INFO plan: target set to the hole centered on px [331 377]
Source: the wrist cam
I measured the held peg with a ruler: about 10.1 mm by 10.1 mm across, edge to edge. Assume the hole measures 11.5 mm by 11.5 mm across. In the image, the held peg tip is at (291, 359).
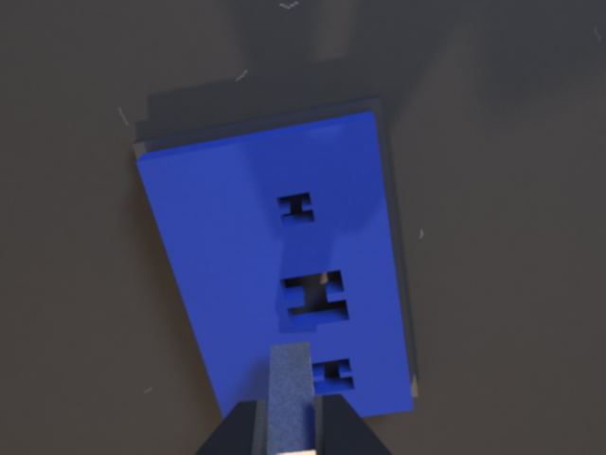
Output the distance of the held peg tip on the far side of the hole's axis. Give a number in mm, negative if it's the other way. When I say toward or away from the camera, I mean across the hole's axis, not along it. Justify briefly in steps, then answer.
Leading end at (291, 359), hole at (331, 377)
Gap along the axis ≈ 7.2 mm
Pushed straight in, it lands at (292, 342)
Its miss has a component of 35.5 px nearer to the camera
Scale that way ≈ 2.8 px/mm
Offset = 35.5 / 2.8 = 12.7 mm
Final answer: -12.7
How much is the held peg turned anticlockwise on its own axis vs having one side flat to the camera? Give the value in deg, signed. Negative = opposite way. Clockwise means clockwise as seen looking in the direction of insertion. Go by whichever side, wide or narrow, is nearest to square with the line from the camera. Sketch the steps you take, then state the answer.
Across its leading end, its midline runs from (272, 361) to (310, 357)
Square to the camera, that would run from (272, 359) to (310, 358)
So it's rolled about 5° anticlockwise
Final answer: 5
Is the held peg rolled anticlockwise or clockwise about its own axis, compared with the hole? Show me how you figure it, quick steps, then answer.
Across its leading end, its midline runs from (272, 361) to (310, 357)
Matched to the hole, that would run from (273, 362) to (310, 355)
So it's rolled about 5° clockwise
Final answer: Clockwise
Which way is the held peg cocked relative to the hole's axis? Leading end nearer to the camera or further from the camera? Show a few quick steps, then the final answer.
If it were straight, the held peg would be seen about 40° from end-on
It's seen about 35° from end-on
Its rear end leans 40 - 35 = 5° nearer to the camera, so its leading end points further from the camera
Final answer: Further
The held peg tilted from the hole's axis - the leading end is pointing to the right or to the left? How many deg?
Left, 2 degrees
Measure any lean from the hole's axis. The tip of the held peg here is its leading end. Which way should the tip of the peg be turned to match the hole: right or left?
Right
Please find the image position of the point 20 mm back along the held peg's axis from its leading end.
(293, 410)
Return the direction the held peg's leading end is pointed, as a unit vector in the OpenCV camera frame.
[-0.04, -0.37, 0.93]
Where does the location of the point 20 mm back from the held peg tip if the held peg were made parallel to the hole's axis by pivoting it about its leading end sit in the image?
(289, 415)
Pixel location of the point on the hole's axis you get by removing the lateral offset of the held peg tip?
(333, 394)
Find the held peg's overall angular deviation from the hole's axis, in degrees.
5 degrees
